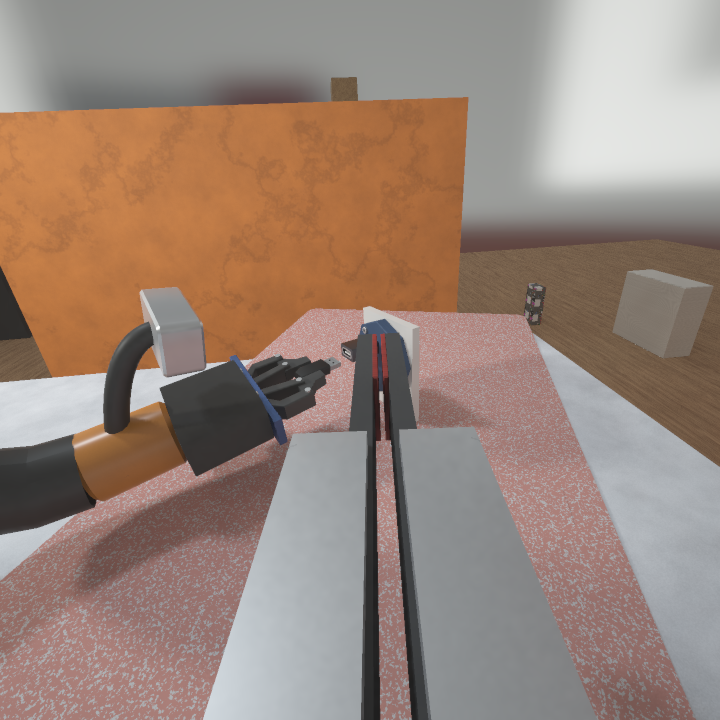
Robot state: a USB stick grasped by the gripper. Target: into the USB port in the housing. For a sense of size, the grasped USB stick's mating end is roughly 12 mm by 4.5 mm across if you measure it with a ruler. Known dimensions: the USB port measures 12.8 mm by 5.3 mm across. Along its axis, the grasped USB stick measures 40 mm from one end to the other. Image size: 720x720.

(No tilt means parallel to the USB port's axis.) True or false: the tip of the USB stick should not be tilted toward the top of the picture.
True
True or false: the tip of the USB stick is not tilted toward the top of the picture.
False
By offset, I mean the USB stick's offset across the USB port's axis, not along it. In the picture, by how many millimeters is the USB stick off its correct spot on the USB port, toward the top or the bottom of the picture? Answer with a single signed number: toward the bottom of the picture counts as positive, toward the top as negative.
+4.5 mm
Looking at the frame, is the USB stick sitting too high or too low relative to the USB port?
Too low
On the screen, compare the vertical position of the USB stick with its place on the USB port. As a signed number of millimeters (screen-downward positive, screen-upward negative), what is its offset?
+4.5 mm
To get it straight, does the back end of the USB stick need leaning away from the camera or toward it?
Away from the camera
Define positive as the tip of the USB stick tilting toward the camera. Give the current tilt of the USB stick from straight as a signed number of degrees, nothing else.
-8
